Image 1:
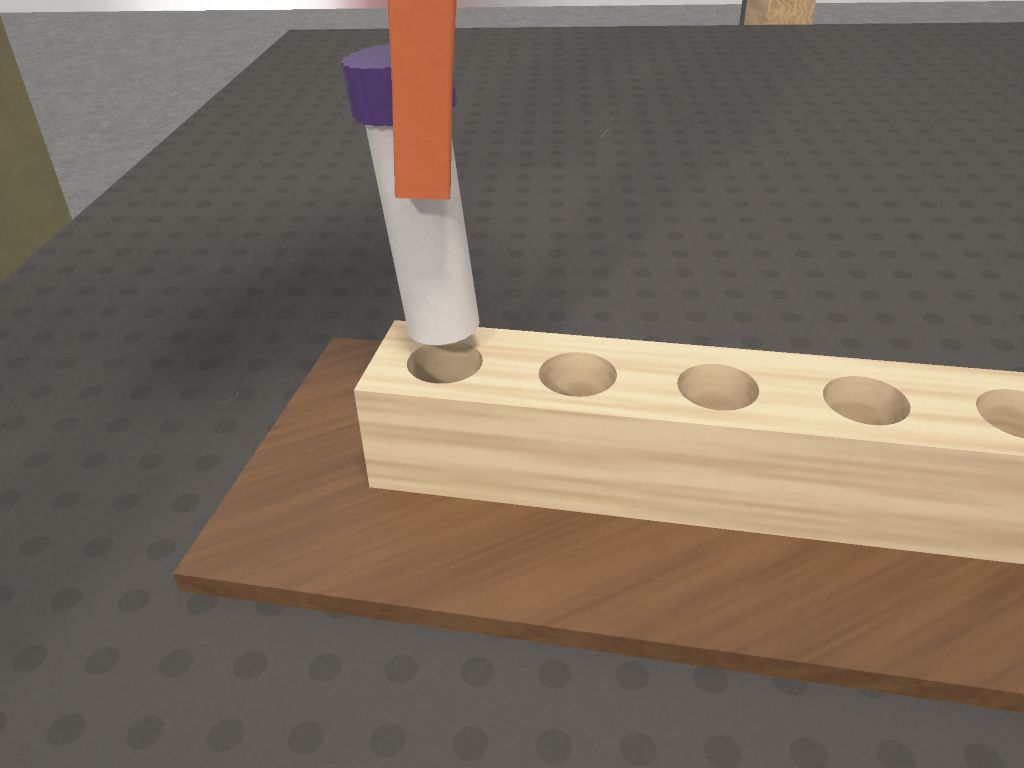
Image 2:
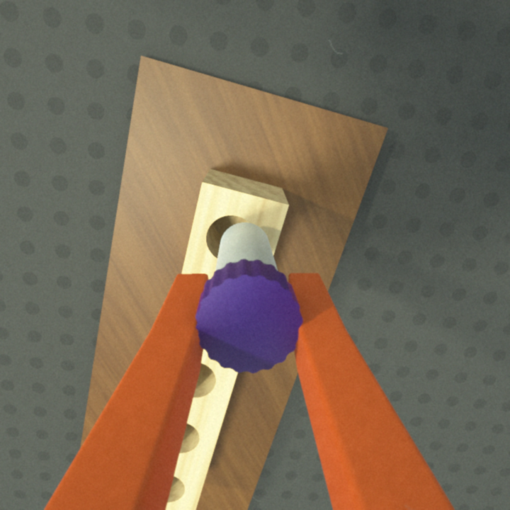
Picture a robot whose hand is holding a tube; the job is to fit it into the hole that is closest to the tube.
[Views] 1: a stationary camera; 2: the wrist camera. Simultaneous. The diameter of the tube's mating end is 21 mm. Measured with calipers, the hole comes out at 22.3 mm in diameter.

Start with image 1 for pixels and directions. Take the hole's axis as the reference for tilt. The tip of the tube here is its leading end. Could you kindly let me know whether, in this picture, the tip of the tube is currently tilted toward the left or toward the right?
The tip is tilted toward the right.
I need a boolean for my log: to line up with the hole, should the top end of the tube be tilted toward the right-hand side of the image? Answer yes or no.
yes
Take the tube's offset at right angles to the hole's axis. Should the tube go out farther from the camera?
No
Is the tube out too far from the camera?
Yes
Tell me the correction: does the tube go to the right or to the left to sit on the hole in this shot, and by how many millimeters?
To the left, 0.6 millimeters
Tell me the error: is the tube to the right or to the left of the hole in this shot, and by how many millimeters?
To the right, 0.6 millimeters
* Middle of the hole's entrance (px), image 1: (444, 361)
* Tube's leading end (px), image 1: (444, 328)
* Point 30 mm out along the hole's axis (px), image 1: (437, 270)
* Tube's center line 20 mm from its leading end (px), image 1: (433, 267)
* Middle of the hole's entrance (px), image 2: (231, 239)
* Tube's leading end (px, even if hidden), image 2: (244, 246)
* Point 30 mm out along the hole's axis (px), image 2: (228, 264)
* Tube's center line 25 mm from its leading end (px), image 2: (245, 263)
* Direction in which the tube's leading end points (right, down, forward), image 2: [-0.04, -0.27, 0.96]
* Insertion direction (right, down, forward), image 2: [-0.02, -0.35, 0.94]
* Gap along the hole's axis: 7.5 mm
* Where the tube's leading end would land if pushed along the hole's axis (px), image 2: (244, 240)
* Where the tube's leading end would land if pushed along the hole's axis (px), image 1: (446, 350)
